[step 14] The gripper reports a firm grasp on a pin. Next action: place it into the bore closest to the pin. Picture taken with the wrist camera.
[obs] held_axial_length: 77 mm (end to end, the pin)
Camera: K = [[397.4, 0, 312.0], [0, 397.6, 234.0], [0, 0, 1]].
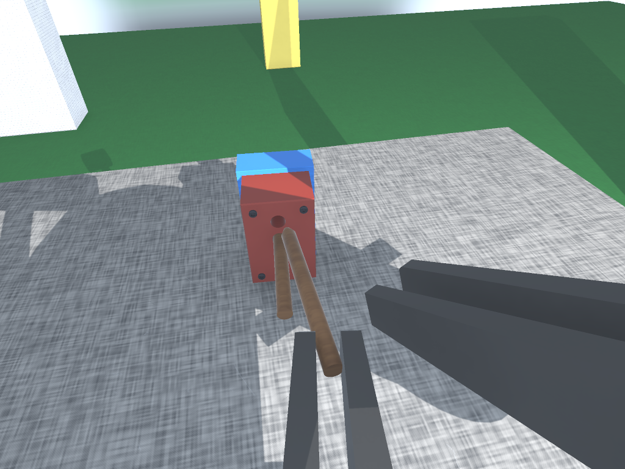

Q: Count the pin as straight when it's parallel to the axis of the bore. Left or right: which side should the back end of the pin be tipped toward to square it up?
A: Left
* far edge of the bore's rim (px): (278, 227)
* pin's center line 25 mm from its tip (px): (298, 264)
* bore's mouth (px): (278, 221)
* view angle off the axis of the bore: 36°
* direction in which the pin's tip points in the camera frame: [-0.24, -0.59, 0.77]
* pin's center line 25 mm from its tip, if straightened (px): (290, 266)
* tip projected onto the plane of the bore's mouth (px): (285, 214)
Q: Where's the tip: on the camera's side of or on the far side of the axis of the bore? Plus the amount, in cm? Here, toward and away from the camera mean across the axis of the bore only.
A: 0.41 cm to the camera's side
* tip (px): (286, 229)
